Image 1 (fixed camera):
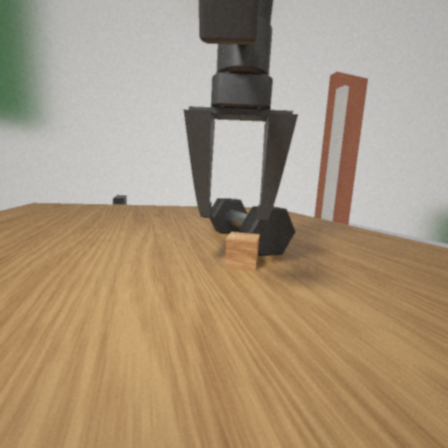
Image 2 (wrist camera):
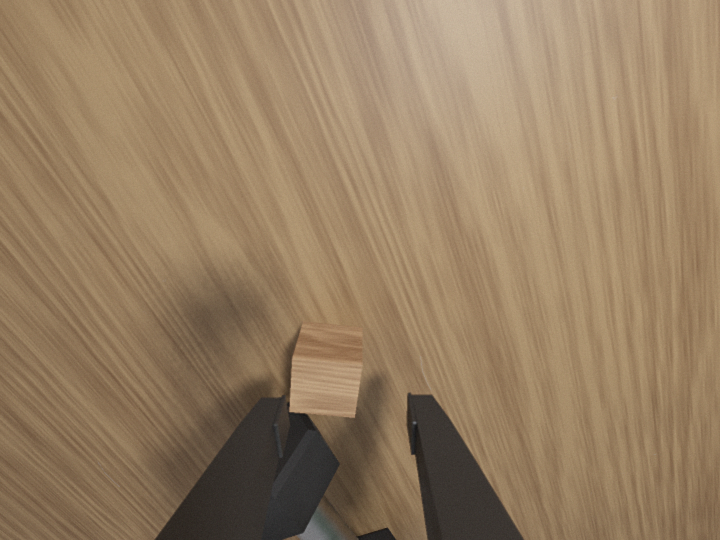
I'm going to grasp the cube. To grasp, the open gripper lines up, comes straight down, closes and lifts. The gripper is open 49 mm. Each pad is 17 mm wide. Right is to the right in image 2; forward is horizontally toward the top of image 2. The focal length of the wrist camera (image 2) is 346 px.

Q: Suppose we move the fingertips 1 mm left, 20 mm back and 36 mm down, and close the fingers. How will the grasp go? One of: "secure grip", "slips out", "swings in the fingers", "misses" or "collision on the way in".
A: collision on the way in

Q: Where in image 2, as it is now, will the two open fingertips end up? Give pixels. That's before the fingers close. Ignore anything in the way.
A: (301, 388) and (393, 386)
